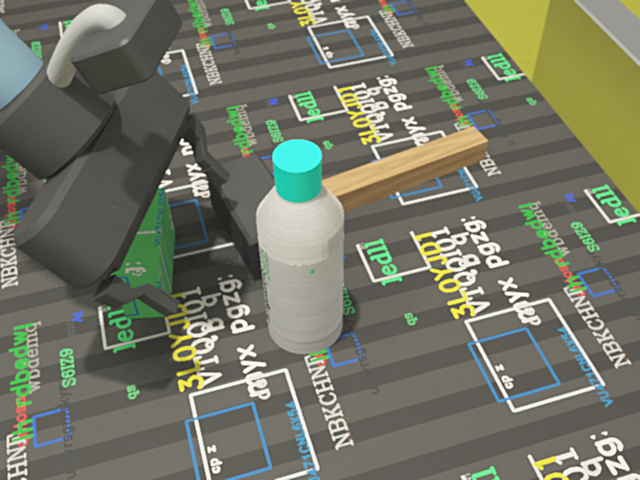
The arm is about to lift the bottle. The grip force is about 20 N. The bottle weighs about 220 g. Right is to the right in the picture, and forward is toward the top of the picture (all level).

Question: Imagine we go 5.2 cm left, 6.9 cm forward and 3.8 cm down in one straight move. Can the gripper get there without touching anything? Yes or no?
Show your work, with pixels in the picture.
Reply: Path of the gripper's tip: (200, 240) to (148, 207)
Height above the table: 7.5 cm to 3.7 cm
After 6.1 cm, a finger hits the box at (129, 272).
Answer: No
